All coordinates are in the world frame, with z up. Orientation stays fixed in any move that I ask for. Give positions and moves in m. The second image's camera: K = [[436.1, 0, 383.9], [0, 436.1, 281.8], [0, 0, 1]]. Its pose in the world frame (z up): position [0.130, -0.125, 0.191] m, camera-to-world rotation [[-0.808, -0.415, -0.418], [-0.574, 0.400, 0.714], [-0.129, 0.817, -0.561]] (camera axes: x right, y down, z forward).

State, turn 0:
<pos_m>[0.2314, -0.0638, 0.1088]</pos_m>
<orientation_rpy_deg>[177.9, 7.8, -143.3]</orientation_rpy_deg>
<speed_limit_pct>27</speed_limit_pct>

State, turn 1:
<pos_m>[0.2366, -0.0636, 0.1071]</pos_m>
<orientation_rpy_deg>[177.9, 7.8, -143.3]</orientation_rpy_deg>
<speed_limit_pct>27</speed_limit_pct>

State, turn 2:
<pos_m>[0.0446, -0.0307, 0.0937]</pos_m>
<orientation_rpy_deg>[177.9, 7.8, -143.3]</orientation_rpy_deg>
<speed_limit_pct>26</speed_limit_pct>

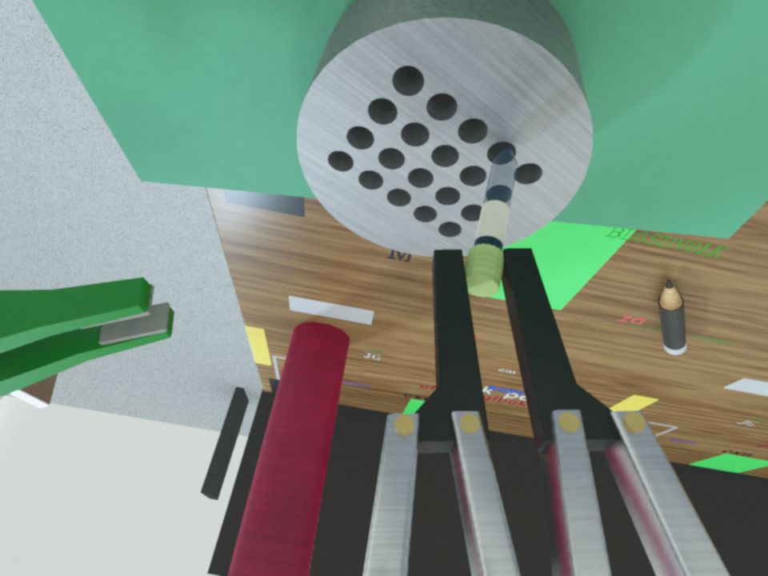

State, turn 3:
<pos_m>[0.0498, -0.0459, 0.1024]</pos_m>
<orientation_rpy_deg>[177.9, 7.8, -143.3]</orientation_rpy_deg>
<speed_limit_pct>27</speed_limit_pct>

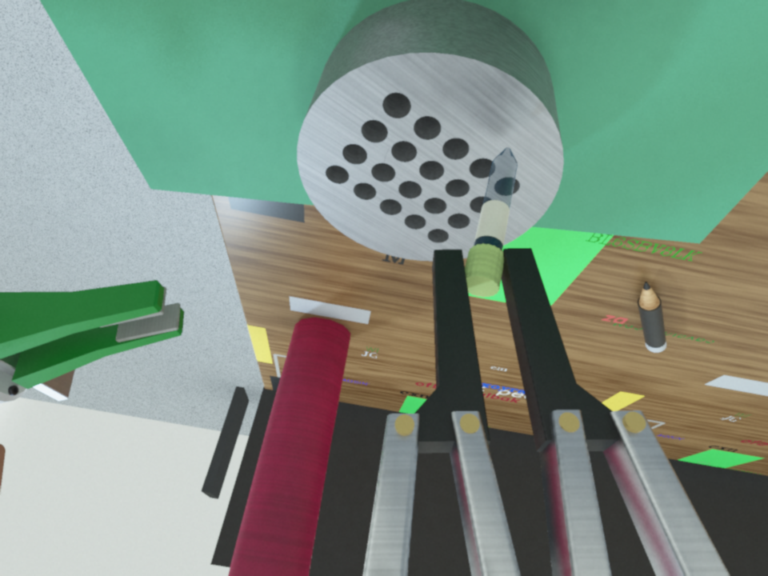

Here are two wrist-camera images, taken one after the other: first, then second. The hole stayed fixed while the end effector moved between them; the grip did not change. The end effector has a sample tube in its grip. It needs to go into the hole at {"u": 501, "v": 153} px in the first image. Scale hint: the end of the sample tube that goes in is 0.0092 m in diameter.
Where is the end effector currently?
[0.0498, -0.0459, 0.1024]
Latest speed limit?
27%
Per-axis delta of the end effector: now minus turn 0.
[-0.1816, 0.0179, -0.0064]
